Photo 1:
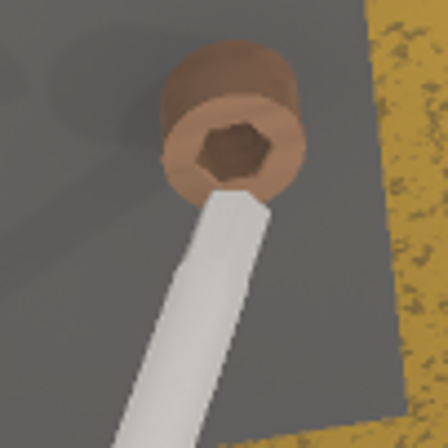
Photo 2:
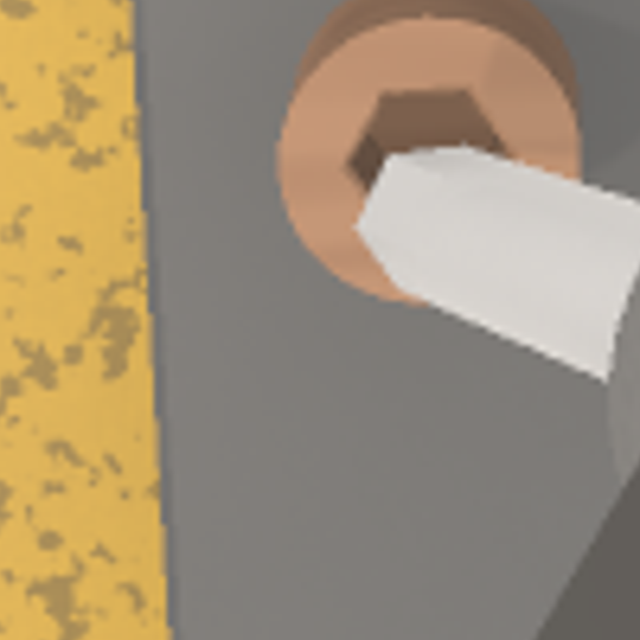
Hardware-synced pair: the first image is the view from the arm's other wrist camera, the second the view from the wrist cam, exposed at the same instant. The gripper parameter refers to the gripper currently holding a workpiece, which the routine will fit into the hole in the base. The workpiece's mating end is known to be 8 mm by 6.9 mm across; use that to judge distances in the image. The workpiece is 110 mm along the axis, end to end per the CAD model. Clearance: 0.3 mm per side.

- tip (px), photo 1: [237, 207]
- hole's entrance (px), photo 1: [233, 154]
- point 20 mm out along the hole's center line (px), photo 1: [244, 270]
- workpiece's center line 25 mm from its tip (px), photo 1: [172, 393]
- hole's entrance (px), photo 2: [430, 161]
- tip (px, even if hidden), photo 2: [426, 215]
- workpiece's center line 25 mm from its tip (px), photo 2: [599, 281]
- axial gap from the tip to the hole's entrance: 0.95 cm
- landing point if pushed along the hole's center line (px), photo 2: [432, 161]
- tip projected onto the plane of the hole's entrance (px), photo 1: [232, 155]

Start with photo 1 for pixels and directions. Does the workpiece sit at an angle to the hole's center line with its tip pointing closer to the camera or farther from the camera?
closer

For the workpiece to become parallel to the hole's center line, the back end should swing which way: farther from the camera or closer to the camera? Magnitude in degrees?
closer, 11°

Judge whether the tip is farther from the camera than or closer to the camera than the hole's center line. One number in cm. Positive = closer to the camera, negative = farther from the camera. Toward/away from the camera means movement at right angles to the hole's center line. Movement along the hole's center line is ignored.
0.00

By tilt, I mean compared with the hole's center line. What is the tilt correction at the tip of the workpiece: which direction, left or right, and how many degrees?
Left, 20°

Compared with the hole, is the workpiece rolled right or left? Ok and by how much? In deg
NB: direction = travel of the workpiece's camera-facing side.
0°
